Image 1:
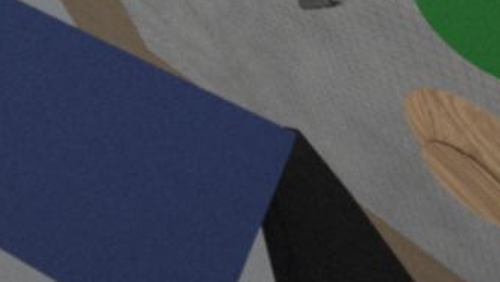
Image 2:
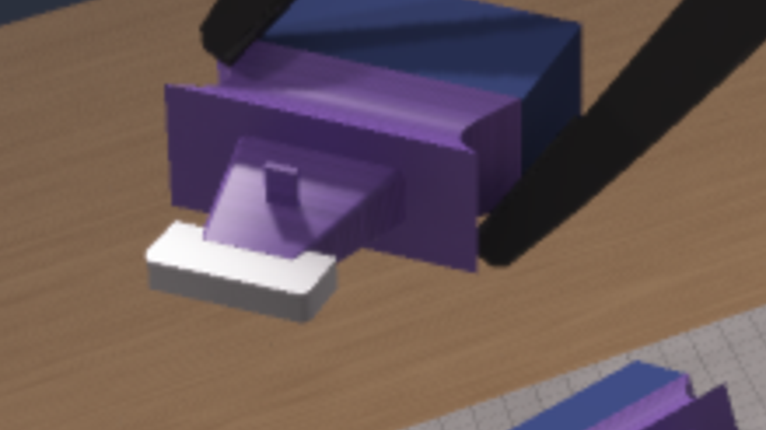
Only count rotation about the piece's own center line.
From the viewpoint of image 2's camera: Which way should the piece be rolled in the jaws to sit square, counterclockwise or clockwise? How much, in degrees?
clockwise, 26.2 degrees
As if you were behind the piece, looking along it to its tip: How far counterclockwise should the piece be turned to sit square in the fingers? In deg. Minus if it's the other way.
26.2
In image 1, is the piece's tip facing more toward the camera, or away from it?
away
